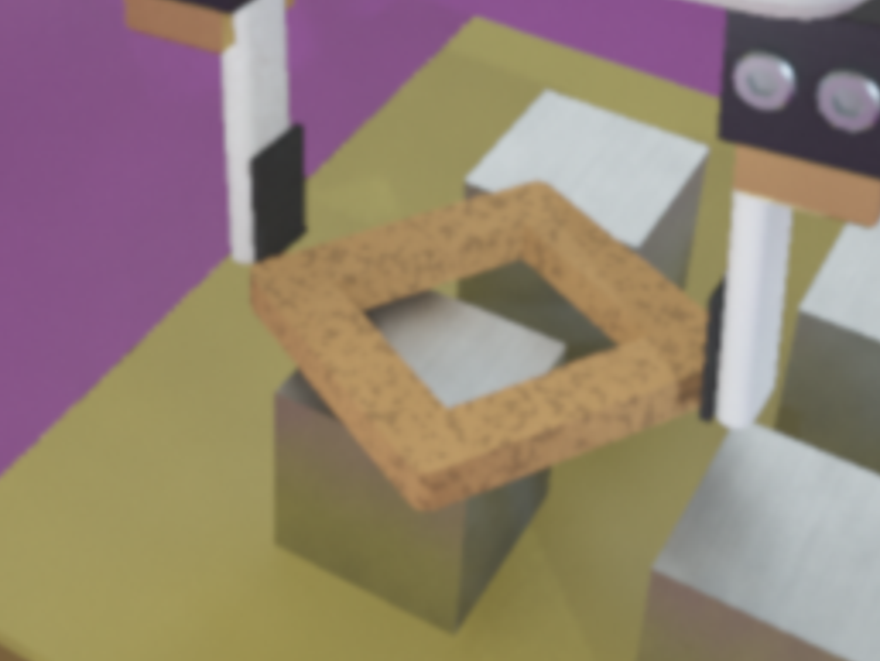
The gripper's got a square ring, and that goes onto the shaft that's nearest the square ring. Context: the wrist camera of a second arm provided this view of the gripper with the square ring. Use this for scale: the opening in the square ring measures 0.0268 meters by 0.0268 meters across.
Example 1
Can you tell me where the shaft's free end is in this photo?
[423, 368]

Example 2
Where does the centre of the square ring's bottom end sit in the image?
[487, 345]

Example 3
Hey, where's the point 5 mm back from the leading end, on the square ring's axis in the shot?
[488, 309]

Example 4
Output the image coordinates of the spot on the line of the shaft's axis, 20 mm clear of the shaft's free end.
[431, 236]

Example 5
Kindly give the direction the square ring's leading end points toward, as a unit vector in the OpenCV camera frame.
[0.02, 0.91, 0.42]

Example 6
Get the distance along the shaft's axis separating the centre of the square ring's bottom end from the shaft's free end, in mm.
3 mm

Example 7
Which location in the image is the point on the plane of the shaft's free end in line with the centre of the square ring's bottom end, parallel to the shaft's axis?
[486, 365]

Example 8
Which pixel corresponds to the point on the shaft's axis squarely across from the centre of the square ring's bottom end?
[424, 348]

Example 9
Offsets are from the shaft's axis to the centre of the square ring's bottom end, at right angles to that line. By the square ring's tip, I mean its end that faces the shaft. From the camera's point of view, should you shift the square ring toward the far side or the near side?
The near side

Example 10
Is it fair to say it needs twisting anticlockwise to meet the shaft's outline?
Yes

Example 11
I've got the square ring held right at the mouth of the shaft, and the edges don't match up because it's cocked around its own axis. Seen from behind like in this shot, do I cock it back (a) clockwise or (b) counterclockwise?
b

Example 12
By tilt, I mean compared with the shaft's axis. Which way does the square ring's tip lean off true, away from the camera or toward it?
Toward

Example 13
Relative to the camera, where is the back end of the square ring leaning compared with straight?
Away from the camera

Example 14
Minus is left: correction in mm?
-7 mm

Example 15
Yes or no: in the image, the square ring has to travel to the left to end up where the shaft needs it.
Yes

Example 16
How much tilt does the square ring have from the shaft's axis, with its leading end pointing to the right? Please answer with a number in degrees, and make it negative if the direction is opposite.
3.2

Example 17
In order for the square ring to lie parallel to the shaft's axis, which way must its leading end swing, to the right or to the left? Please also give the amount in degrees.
left, 3.2°

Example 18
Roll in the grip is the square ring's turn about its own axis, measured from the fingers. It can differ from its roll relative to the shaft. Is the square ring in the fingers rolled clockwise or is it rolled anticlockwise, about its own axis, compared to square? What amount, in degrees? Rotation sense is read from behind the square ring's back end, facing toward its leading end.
clockwise, 31.3°

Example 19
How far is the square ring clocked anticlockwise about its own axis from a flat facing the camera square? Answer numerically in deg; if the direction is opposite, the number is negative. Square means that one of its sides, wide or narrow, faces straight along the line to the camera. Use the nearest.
32.3
